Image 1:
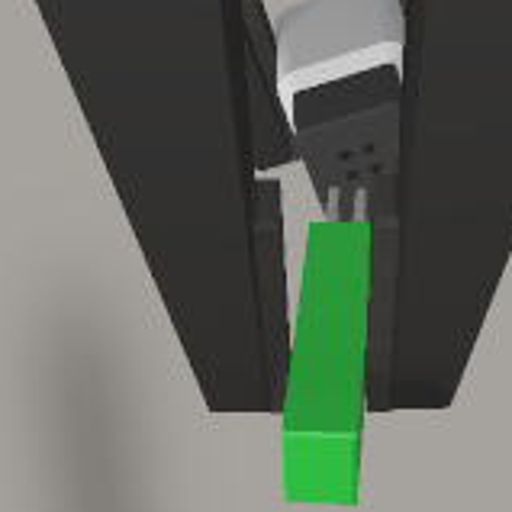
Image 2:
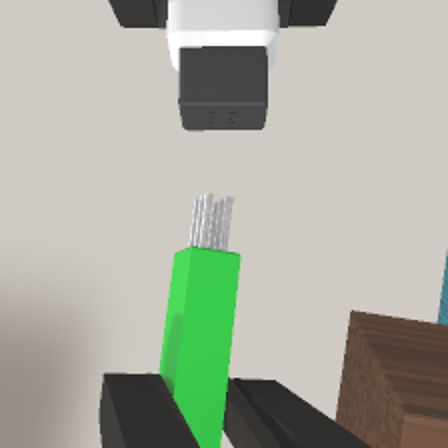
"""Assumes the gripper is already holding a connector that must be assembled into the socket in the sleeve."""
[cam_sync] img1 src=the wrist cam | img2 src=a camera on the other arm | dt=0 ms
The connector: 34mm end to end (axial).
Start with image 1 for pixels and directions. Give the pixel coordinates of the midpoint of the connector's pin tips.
(347, 212)

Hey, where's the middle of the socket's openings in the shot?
(365, 172)

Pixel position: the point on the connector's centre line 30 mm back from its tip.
(323, 434)

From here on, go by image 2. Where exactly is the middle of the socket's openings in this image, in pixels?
(223, 118)

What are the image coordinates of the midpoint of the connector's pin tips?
(213, 198)

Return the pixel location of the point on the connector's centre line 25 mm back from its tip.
(188, 411)

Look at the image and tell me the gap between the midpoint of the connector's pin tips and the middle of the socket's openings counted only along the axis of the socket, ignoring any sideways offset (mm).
11.1 mm

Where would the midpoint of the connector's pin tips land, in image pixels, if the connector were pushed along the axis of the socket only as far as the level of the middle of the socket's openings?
(213, 111)

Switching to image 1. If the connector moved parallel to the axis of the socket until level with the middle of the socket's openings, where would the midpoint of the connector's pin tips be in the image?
(342, 147)

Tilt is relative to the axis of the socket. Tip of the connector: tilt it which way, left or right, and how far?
6.8° to the left

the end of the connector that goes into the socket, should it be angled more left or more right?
left

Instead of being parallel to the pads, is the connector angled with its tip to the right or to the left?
Right

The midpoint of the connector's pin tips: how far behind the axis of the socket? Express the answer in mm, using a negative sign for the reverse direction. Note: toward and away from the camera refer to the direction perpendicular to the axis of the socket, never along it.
-3.4

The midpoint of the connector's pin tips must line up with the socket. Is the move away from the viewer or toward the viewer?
Away

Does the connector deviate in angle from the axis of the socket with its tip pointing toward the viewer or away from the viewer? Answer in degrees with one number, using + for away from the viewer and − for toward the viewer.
-0.9

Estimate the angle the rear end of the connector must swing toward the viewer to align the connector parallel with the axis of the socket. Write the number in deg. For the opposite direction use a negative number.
0.9

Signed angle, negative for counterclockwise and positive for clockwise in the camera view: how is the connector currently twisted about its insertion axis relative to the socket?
16.7°
